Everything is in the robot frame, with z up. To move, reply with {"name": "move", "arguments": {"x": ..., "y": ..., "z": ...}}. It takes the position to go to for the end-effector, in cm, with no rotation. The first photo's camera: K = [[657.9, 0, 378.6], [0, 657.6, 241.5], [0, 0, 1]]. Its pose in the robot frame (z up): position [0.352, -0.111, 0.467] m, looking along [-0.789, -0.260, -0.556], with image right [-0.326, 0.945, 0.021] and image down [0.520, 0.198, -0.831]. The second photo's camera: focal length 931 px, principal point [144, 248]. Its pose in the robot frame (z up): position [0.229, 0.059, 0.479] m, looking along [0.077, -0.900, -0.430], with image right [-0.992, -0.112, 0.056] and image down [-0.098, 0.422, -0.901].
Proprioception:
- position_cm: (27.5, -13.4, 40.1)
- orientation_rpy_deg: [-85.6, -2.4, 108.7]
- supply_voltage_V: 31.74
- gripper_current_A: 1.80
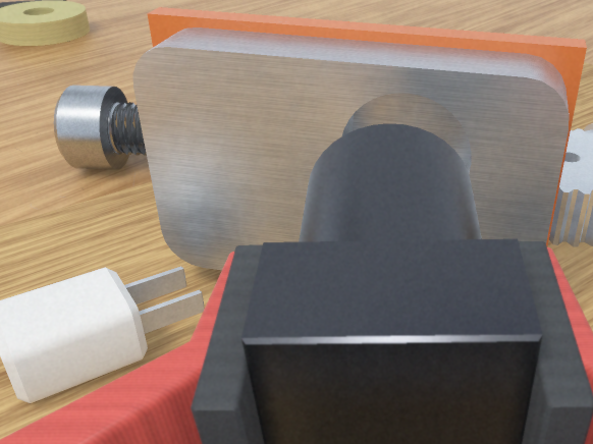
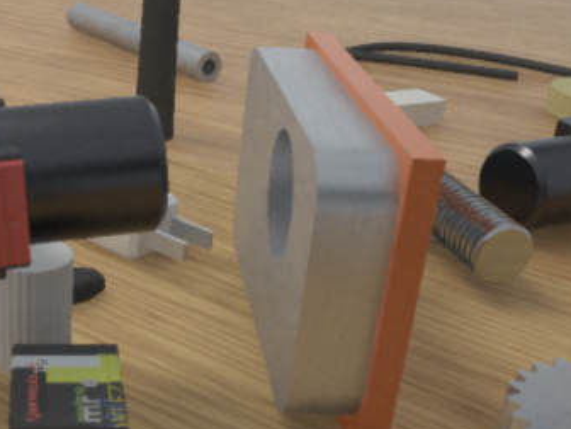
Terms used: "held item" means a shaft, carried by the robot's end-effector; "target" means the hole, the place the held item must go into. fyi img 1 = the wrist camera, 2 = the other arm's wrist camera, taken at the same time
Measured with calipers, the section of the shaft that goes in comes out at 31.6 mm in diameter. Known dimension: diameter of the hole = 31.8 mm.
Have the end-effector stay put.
{"name": "move", "arguments": {"x": 27.5, "y": -13.4, "z": 40.1}}
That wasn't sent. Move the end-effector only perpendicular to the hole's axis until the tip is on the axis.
{"name": "move", "arguments": {"x": 27.5, "y": -13.6, "z": 39.4}}
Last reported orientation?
[-85.6, -2.4, 108.7]
